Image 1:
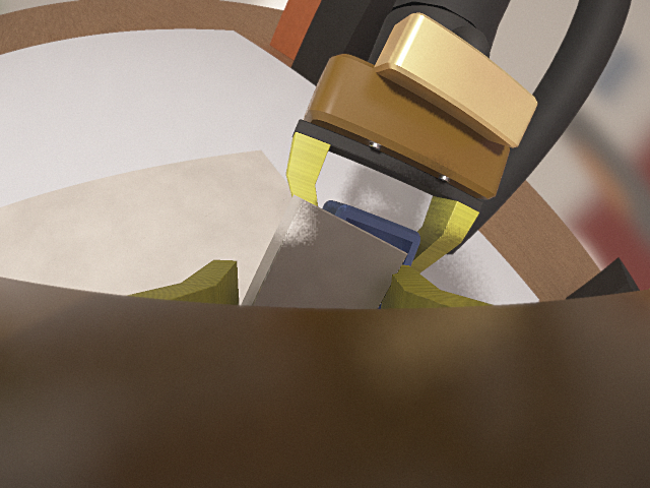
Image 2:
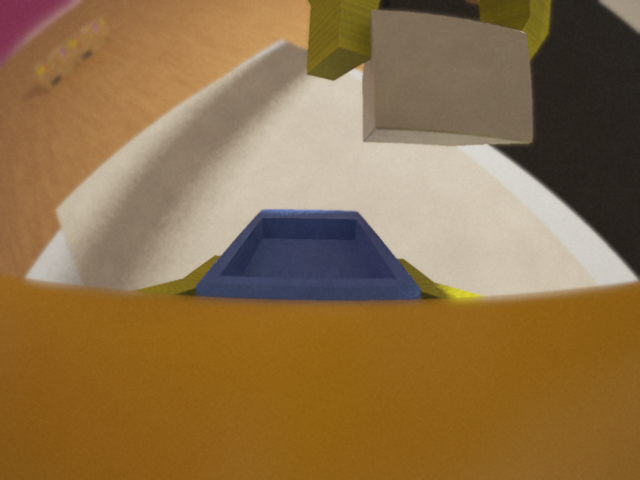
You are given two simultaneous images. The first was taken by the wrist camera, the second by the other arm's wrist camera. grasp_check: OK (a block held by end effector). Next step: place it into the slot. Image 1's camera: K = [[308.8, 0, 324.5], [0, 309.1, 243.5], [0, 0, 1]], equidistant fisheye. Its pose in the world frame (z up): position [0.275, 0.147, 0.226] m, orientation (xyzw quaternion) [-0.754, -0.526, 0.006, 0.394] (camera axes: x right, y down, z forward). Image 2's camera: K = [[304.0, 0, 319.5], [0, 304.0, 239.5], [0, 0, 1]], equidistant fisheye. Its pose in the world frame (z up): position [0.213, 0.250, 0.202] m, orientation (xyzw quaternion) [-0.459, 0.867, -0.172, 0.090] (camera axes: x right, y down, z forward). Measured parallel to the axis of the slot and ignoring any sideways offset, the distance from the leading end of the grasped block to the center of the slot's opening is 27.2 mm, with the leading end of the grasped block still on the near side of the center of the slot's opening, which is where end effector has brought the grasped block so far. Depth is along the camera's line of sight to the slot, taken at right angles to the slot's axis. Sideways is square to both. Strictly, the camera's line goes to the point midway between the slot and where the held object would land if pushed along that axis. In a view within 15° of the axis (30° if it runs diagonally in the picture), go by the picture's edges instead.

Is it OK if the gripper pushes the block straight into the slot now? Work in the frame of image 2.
Not yet. Twist the block 7° anticlockwise, as seen from its rear end. Move the block 29 mm to the left and 5 mm toward the viewer. Then guide it straight in.
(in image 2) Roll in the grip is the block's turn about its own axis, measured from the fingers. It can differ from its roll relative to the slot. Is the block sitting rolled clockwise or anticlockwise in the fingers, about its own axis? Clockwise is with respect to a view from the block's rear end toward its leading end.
Clockwise
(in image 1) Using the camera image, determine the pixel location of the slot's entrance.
(359, 286)
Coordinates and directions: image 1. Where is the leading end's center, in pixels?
(301, 286)
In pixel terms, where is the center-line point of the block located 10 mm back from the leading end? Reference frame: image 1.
(305, 297)
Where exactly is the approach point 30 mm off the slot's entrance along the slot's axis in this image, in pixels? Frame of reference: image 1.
(382, 313)
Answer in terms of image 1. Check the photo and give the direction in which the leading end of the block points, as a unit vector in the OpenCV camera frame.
[-0.20, -0.21, 0.96]
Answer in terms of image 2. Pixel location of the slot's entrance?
(308, 238)
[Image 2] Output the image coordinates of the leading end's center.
(426, 140)
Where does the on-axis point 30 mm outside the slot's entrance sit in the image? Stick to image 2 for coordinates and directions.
(311, 122)
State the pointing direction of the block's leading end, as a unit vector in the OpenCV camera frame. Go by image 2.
[0.01, 0.96, 0.27]
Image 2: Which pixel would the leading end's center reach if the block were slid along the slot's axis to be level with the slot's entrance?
(418, 241)
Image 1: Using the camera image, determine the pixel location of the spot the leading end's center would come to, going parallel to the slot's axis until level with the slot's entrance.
(295, 265)
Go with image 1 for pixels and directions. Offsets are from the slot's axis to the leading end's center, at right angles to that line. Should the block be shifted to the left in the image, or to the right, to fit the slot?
It should be shifted to the right.
